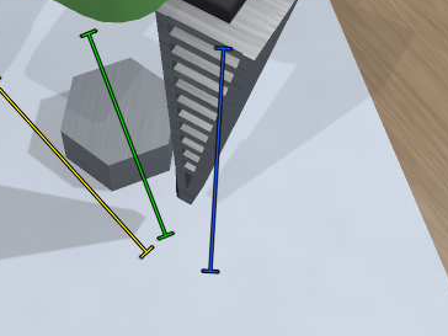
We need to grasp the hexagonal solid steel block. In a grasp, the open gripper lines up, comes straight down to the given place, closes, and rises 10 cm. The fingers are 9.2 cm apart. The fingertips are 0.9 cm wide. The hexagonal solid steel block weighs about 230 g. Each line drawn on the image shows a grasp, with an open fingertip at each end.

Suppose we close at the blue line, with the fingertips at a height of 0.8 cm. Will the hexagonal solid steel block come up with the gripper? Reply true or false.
false
